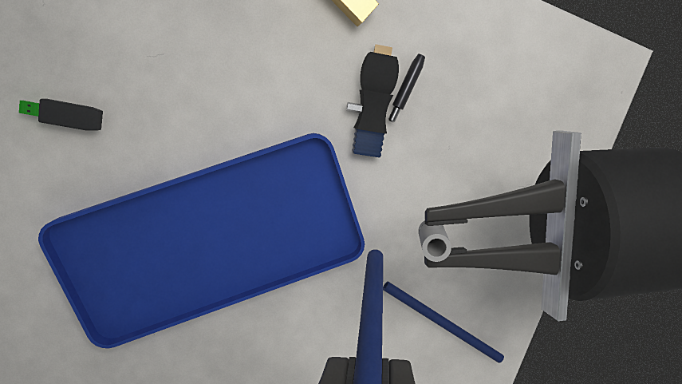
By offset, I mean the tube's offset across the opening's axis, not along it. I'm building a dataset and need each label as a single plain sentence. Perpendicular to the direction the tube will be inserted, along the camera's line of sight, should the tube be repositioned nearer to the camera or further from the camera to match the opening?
It should be repositioned nearer to the camera.

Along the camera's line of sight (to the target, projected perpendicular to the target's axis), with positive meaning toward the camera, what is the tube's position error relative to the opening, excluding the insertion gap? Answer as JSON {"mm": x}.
{"mm": -0.8}

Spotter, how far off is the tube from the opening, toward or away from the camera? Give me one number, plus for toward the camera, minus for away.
-0.8 mm

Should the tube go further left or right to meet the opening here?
right

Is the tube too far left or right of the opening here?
left

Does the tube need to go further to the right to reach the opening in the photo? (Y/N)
Y
